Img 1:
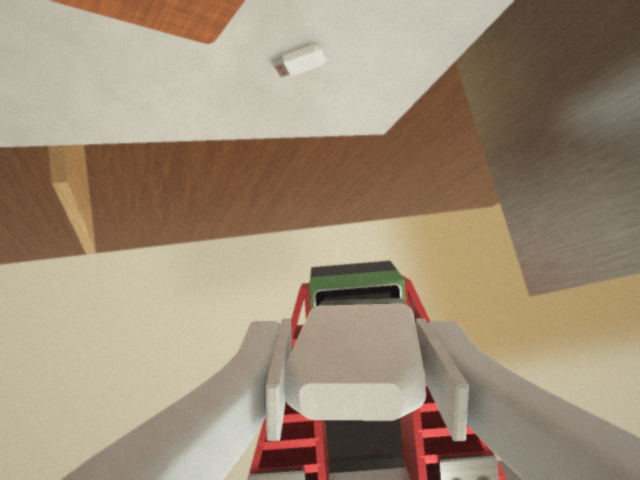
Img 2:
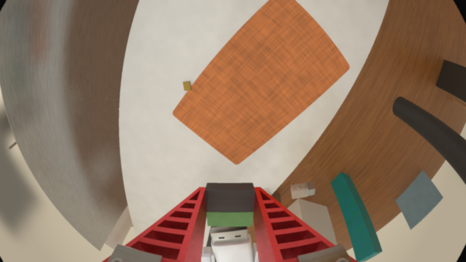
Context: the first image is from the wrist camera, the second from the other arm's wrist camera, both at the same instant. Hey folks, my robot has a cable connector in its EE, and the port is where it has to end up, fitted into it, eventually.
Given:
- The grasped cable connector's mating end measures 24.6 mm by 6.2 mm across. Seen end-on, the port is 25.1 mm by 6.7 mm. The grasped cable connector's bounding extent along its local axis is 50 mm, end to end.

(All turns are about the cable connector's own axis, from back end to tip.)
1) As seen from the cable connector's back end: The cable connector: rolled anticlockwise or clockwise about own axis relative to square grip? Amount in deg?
anticlockwise, 4 degrees
